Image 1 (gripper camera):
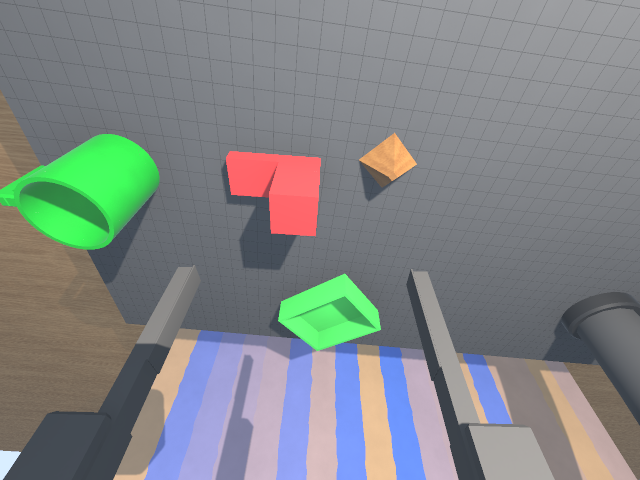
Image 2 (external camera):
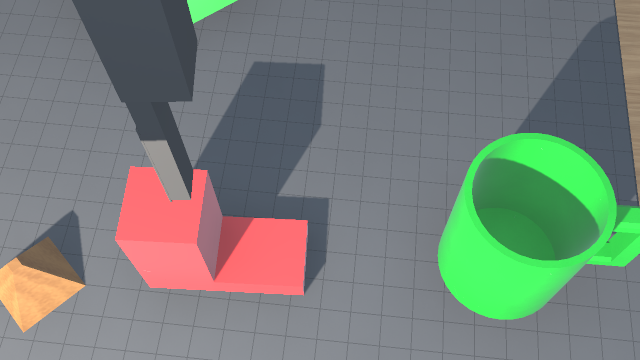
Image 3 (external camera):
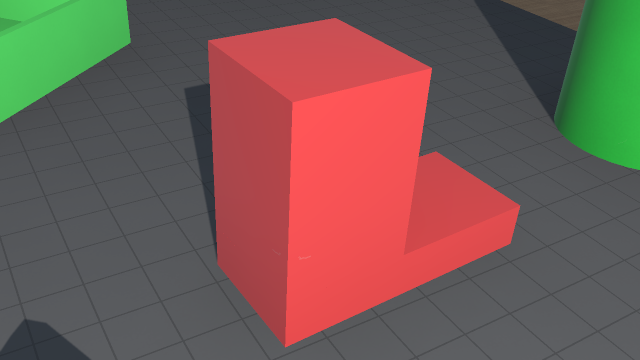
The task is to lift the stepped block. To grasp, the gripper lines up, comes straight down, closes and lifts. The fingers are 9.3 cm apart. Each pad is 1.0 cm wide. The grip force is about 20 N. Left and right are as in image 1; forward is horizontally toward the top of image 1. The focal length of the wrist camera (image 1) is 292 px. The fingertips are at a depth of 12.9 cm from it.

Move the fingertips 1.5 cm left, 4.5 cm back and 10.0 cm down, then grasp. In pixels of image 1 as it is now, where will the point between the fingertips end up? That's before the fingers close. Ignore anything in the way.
(294, 220)

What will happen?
The fingers miss it, and close on air.

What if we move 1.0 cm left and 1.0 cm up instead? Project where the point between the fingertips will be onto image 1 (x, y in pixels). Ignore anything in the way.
(275, 292)

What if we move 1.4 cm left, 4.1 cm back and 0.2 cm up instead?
(278, 330)

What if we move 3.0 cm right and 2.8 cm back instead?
(364, 313)

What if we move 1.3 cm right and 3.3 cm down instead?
(331, 229)

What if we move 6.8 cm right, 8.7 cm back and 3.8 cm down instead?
(404, 320)

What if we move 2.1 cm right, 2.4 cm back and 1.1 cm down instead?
(345, 291)

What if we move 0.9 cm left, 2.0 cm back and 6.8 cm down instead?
(296, 220)
